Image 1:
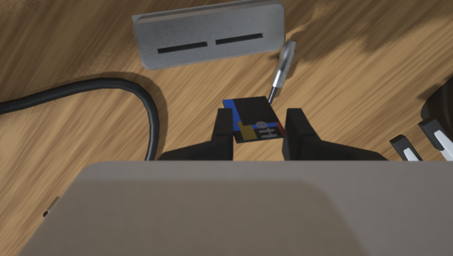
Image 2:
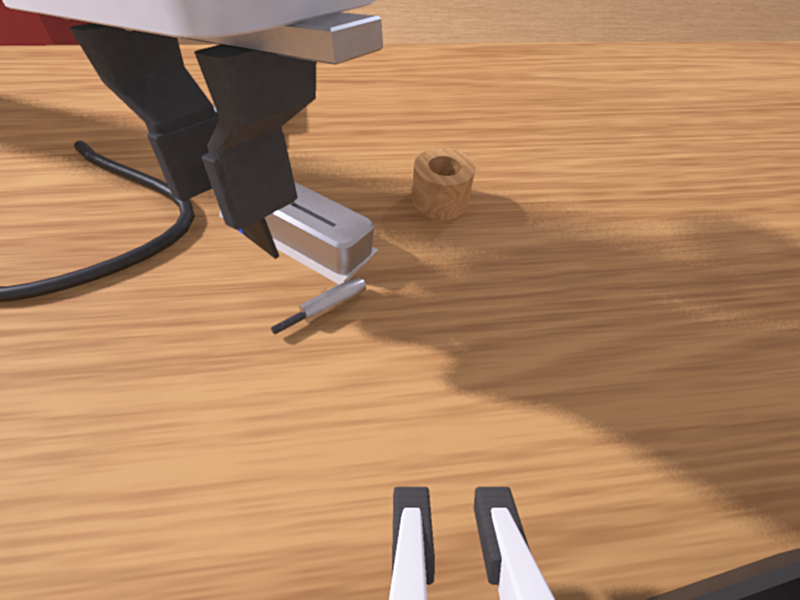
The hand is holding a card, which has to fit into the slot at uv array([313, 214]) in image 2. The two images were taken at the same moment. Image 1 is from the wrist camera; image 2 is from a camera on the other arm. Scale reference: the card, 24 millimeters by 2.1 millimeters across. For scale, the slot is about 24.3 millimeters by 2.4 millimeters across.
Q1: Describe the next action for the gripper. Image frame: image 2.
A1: Swing the card's tail end 9 degrees to the right and 9 degrees further from the camera, pivoting on its leading end. Roll it 6 degrees anticlockwise, as seen from its tail end. Move the card 23.3 mm to the right and 20.8 mm further from the camera. Then slide it straight in.
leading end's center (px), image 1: [244, 99]
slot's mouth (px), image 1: [239, 38]
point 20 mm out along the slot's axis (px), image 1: [250, 47]
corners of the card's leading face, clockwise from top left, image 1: [222, 99], [265, 95], [264, 98], [222, 102]
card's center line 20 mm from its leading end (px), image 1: [254, 122]
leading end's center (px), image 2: [257, 242]
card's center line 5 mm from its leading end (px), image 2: [253, 234]
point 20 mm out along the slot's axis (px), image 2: [311, 173]
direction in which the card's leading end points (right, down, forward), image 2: [0.01, 0.53, 0.85]
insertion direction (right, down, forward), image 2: [-0.11, 0.68, 0.73]
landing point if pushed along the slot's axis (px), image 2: [258, 249]
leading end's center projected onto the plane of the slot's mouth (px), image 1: [242, 96]
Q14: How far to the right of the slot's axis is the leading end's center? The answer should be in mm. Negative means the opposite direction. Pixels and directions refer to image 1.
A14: +2.5
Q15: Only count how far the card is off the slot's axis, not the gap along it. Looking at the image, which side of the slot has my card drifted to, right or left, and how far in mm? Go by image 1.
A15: Right, 2.5 mm
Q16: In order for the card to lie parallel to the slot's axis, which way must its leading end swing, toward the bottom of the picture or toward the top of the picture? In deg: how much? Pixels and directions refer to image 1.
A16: down, 13 degrees
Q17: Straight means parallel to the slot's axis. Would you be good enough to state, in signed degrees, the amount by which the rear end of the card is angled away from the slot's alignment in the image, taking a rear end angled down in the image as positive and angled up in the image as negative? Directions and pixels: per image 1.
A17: +13°
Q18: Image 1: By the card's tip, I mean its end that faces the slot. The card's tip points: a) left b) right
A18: a
